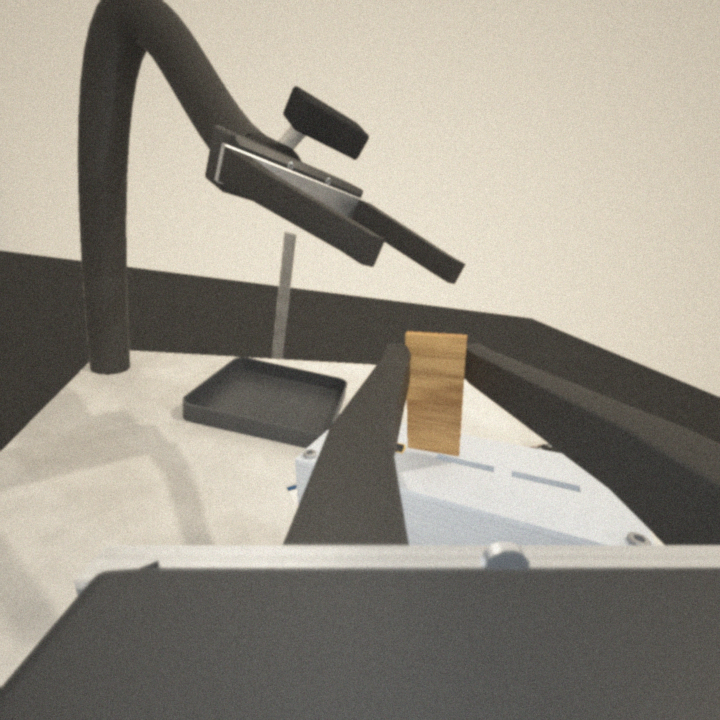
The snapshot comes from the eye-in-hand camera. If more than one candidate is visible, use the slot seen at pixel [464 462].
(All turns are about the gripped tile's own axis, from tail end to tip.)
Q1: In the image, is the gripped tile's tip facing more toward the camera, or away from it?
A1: away
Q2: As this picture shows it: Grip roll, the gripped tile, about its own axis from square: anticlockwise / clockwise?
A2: clockwise
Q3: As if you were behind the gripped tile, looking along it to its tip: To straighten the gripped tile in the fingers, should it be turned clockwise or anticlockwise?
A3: anticlockwise
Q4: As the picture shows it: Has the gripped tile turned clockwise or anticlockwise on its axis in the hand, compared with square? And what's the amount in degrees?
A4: 19.6 deg clockwise
